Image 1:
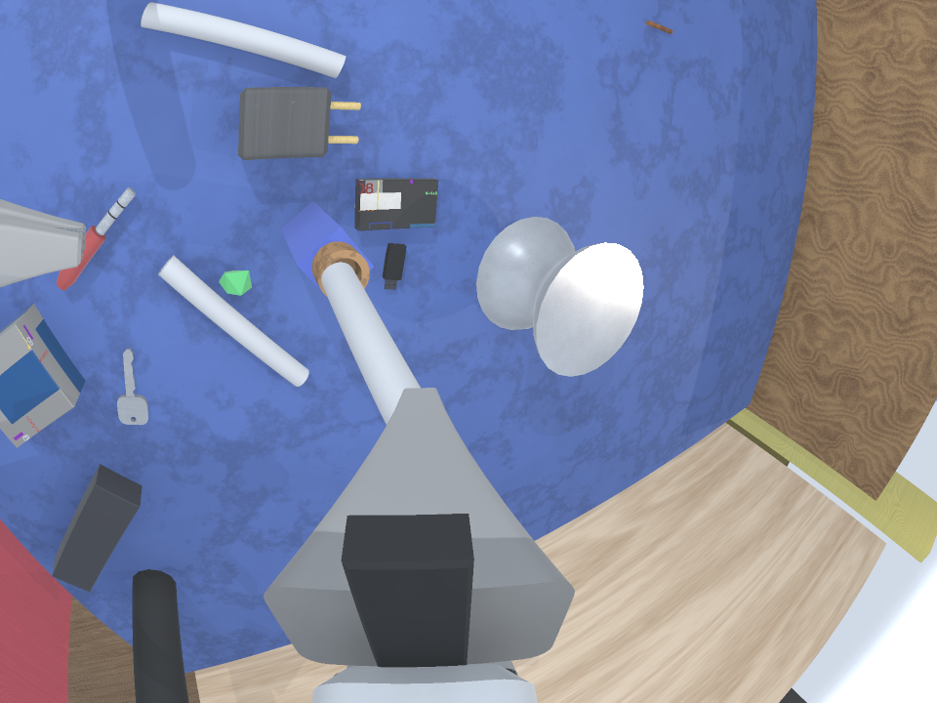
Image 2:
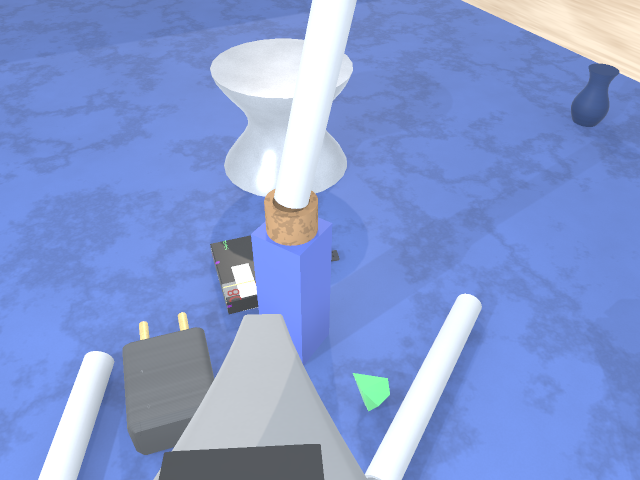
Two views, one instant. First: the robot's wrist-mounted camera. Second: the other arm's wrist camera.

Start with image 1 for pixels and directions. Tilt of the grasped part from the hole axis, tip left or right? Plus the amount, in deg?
1° left

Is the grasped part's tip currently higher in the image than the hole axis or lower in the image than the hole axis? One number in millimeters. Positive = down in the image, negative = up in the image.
-1.1

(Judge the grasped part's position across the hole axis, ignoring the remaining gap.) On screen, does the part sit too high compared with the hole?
Yes

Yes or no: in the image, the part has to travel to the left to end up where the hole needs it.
No

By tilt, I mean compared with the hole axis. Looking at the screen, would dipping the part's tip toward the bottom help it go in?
Yes

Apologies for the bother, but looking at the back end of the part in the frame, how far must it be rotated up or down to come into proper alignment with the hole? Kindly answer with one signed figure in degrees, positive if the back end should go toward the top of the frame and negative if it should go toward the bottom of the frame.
+13°
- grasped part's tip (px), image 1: (338, 277)
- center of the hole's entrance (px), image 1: (344, 275)
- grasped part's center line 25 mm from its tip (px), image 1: (355, 313)
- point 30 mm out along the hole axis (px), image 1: (363, 301)
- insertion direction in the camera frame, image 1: [-0.48, -0.44, 0.76]
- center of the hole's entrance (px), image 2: (291, 200)
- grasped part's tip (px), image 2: (291, 199)
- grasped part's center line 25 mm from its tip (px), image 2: (303, 142)
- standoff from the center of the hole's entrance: 3.4 mm
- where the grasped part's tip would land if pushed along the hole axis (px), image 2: (291, 205)
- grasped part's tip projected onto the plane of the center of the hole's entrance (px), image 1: (336, 274)

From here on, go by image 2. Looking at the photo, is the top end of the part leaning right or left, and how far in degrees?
Right, 12°

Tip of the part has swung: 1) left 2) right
1

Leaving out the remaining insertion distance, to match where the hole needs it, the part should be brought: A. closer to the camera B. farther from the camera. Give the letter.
B
